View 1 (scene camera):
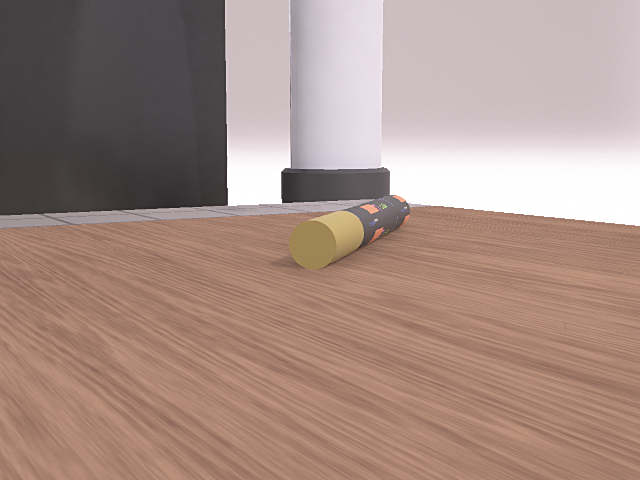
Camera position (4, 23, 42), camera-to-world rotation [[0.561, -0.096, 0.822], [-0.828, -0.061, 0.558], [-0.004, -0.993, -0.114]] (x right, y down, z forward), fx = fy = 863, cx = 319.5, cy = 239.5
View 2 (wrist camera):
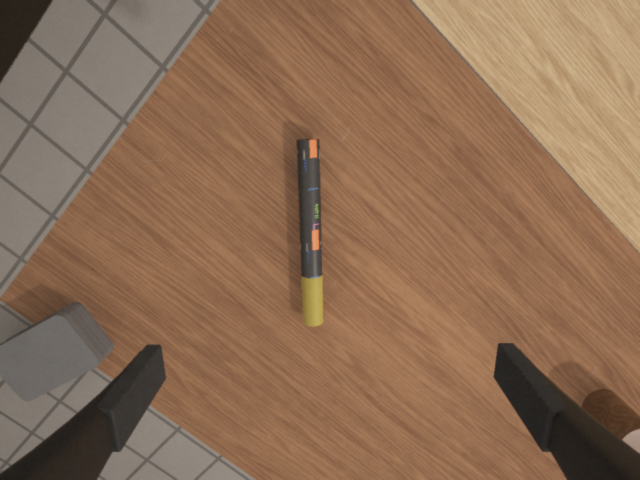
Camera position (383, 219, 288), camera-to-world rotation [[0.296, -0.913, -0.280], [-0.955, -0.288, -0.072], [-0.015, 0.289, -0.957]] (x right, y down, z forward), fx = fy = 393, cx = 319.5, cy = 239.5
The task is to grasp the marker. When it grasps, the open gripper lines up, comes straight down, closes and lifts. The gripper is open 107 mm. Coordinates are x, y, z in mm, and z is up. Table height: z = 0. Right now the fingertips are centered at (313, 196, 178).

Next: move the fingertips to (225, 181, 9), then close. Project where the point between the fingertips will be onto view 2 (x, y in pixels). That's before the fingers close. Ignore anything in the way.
(312, 333)

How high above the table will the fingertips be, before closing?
9 mm

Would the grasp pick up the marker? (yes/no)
no
